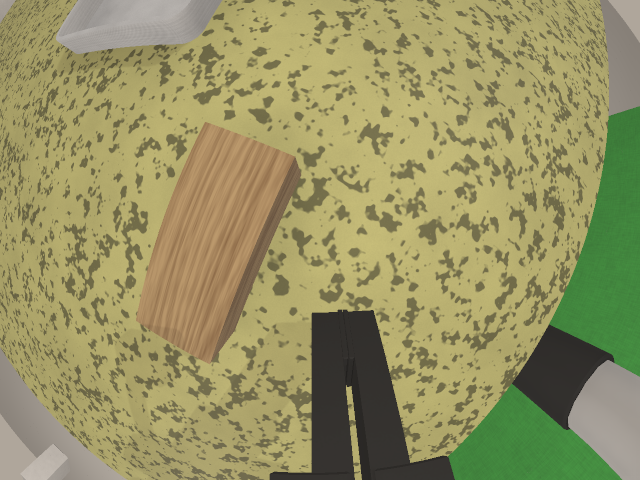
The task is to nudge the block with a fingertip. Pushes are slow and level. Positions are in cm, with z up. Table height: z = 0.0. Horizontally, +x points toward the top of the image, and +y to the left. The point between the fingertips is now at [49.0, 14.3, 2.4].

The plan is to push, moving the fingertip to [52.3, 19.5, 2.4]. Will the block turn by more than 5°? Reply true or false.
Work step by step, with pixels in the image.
The push goes from [341, 325] to [227, 253].
In the image, it goes mostly left.
The center of mass is at [217, 243].
The push's line passes through the center of mass.
Pushing left, through the center of mass, slides it with almost no turn.
Answer: false

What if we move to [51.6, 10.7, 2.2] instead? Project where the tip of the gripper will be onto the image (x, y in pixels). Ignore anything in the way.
[418, 267]
